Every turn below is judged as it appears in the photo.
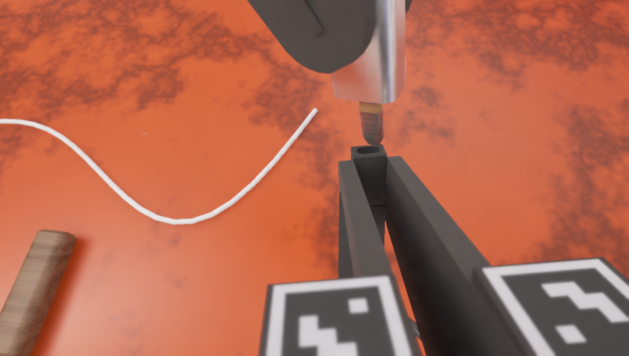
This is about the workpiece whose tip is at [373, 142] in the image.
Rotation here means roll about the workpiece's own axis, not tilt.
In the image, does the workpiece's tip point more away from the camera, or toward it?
Away
